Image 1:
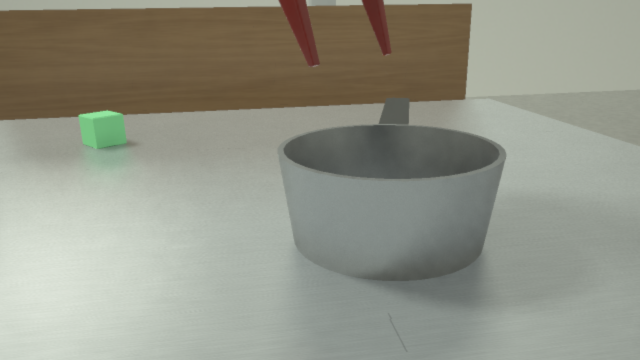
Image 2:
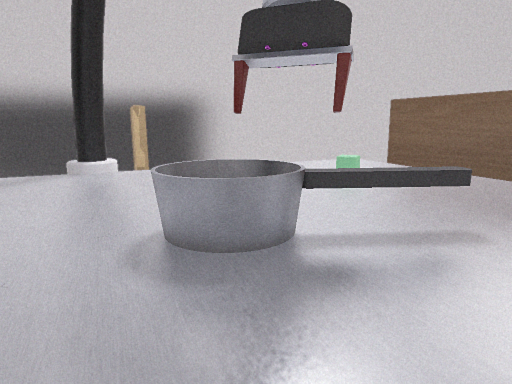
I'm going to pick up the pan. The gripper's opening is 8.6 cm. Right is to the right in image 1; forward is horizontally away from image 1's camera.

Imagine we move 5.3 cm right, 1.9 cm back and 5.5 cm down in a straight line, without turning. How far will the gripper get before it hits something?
All the way
